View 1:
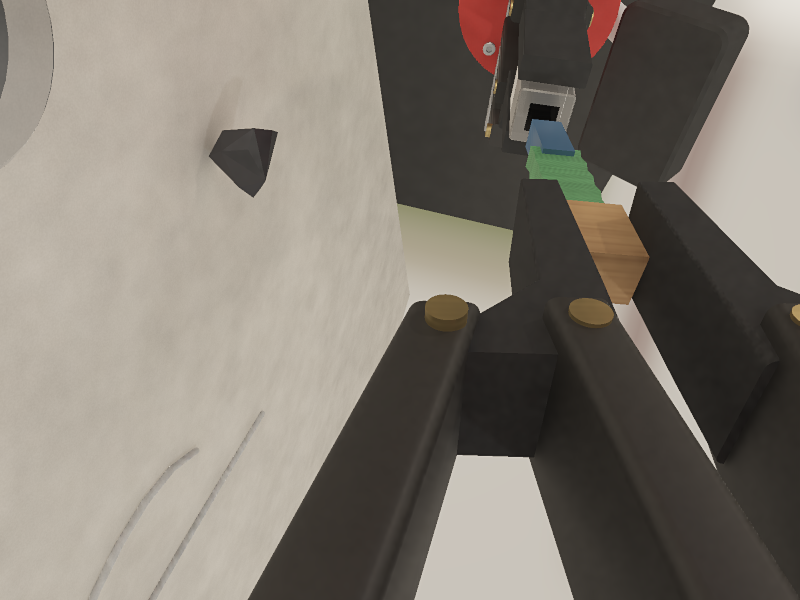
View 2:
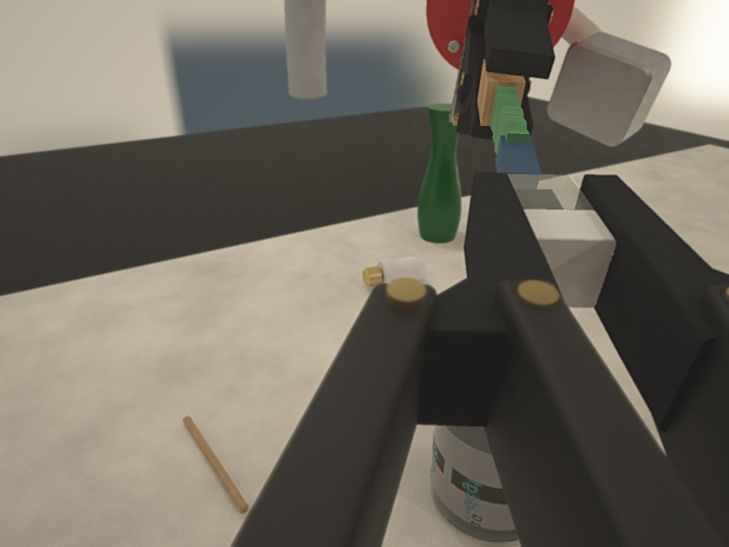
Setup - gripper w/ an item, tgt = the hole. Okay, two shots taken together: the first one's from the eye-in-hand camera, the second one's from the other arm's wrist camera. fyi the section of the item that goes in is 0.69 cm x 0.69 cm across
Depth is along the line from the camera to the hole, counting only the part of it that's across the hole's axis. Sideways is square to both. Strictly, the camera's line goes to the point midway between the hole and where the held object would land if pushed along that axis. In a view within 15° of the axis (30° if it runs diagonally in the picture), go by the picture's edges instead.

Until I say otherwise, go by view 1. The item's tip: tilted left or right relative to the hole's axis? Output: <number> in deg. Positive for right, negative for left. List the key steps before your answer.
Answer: Tip at x=542, y=133
30 mm back along its center line: x=567, y=196
If it were straight, that would be at x=546, y=202
The difference has a component of 21.4 px right
At about 5.26 px/mm, that's 21.4 / 5.26 = 4.1 mm
Its back end leans asin(4.1 / 30) = 8° that way, so its tip points left
Answer: -8
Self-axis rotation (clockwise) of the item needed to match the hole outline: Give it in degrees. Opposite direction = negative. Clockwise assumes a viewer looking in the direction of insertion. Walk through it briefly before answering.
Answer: Across its tip, its midline runs from x=528, y=132 to x=557, y=135
Matched to the hole, that would run from x=528, y=132 to x=557, y=135
So it's rolled about 0°
Answer: 0
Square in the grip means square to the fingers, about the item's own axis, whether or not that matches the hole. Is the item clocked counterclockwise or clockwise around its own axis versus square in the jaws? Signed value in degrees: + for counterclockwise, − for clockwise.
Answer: -4
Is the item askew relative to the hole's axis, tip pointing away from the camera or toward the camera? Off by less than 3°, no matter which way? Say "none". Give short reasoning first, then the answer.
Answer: Tip at x=542, y=133
30 mm back along its center line: x=567, y=196
If it were straight, that would be at x=546, y=202
The difference has a component of 3.6 px toward the camera
At about 4.31 px/mm, that's 3.6 / 4.31 = 0.8 mm
Its back end leans asin(0.8 / 30) = 2° that way, so its tip points away from the camera
Answer: none
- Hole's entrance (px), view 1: x=541, y=118
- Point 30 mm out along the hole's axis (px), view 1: x=544, y=181
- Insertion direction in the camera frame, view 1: [0.16, -0.67, 0.73]
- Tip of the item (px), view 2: x=521, y=186
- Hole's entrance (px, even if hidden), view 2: x=529, y=205
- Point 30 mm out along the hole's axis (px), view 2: x=502, y=148
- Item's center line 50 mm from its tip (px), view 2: x=499, y=90
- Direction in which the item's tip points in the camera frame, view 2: [-0.10, 0.67, -0.74]
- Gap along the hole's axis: 8.1 mm
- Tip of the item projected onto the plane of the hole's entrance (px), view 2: x=530, y=204
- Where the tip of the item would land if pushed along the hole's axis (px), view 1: x=541, y=119
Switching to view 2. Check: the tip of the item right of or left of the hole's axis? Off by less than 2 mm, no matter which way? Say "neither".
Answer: neither
